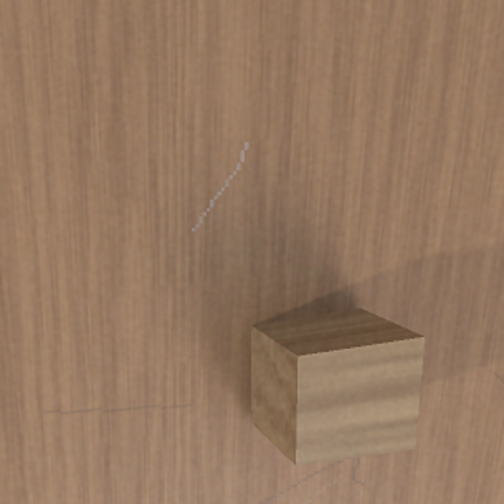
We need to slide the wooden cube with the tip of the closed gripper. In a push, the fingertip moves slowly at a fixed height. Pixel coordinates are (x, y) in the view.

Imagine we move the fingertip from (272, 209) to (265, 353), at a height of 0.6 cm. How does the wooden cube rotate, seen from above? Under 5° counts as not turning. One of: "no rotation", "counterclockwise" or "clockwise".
counterclockwise
